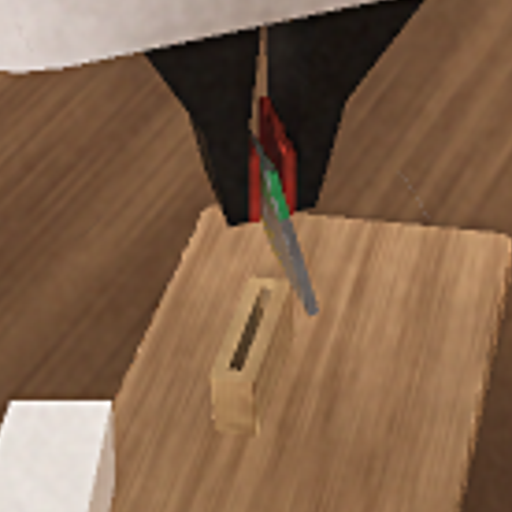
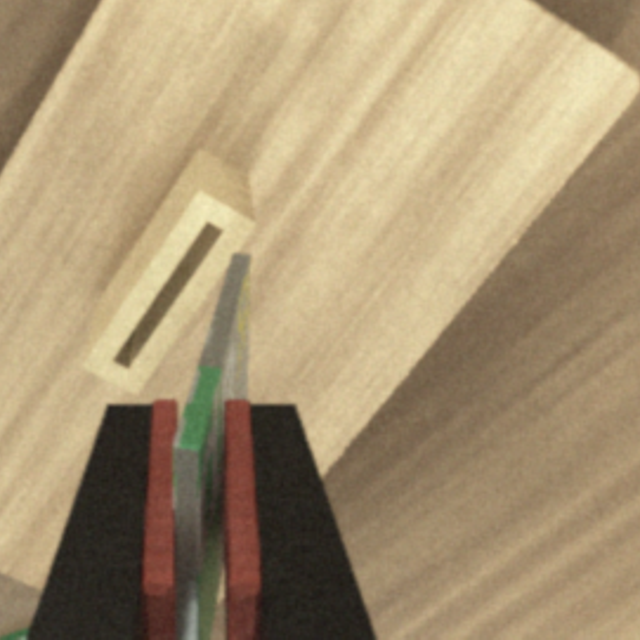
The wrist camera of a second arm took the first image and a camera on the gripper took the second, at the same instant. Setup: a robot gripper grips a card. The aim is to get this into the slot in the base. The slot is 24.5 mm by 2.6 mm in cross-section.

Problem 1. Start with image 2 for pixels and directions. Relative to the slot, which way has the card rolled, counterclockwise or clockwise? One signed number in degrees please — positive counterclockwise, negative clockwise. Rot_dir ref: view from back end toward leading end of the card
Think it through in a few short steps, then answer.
Across its leading end, its midline runs from (231, 344) to (249, 346)
Matched to the slot, that would run from (232, 340) to (247, 350)
So it's rolled about 31° counterclockwise
Answer: 31
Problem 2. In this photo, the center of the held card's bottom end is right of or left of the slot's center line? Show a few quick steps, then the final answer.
Leading end at (240, 345), slot at (166, 297)
Gap along the axis ≈ 9.2 mm
Pushed straight in, it lands at (236, 300)
Its miss has a component of 70.0 px right
Scale that way ≈ 7.67 px/mm
Offset = 70.0 / 7.67 = 9.1 mm
Answer: right
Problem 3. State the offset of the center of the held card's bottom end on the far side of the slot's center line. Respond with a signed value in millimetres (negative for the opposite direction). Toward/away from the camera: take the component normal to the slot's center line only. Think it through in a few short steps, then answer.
Image 2: leading end at (240, 345), slot at (166, 297)
Image 1: leading end at (295, 280), slot at (251, 327)
Let g be the gap along the axis, d the offset away from image 2's camera, and s the offset to the right in image 2
s ≈ 9.1 mm
In image 2 it looks 4.9 mm out along the axis: 0.55 g + 0.83 d - 0.07 s = 4.9
In image 1 it looks 8.1 mm out along the axis: 0.76 g - 0.63 d + 0.15 s = 8.1
Solving: g = 9.3 mm, d = 0.5 mm
Answer: 0.5
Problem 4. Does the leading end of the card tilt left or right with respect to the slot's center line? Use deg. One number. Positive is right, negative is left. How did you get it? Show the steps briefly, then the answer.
Leading end at (240, 345)
30 mm back along its center line: (191, 558)
If it were straight, that would be at (260, 586)
The difference has a component of 69.0 px left
At about 12.53 px/mm, that's 69.0 / 12.53 = 5.5 mm
Its back end leans asin(5.5 / 30) = 11° that way, so its leading end points right
Answer: 11
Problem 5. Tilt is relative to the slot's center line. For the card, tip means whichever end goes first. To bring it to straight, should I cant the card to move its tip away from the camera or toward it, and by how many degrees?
Tip toward the camera, 4°
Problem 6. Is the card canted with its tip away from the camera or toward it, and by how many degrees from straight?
Tip away from the camera, 4°
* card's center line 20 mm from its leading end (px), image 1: (268, 195)
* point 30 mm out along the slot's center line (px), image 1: (240, 199)
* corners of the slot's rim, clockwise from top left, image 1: (260, 287), (273, 289), (241, 370), (228, 368)
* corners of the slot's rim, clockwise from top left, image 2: (207, 221), (224, 230), (128, 369), (111, 361)
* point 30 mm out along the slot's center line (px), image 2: (152, 486)
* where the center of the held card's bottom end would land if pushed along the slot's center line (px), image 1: (297, 318)
